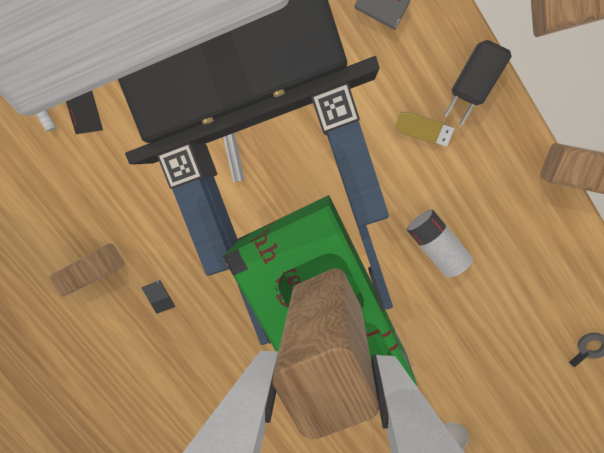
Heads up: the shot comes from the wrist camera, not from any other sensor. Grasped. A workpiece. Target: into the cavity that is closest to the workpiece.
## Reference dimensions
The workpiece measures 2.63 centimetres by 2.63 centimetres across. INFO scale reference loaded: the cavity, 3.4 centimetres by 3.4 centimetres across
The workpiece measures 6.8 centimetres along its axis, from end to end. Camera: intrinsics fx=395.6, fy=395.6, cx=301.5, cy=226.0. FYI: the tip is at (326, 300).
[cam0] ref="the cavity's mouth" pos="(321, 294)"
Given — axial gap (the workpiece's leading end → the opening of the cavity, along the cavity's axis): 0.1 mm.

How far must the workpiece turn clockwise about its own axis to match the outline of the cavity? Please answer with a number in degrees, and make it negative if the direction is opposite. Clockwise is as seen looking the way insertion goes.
0.0

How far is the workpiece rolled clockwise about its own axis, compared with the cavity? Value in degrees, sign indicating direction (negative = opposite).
0.0

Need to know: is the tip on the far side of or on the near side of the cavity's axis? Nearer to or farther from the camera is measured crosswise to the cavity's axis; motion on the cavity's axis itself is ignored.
Far side

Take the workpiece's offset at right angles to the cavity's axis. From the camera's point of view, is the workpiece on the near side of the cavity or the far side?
The far side.

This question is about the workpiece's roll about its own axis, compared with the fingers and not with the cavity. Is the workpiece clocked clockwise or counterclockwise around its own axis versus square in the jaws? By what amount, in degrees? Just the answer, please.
Counterclockwise, 26.8°
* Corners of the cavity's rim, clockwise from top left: (272, 277), (338, 247), (369, 310), (304, 337)
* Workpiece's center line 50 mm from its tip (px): (326, 361)
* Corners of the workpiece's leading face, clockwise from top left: (290, 288), (339, 266), (362, 312), (314, 332)
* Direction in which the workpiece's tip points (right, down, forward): [0.07, -0.24, 0.97]
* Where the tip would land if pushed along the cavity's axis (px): (326, 300)
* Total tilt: 0.0°
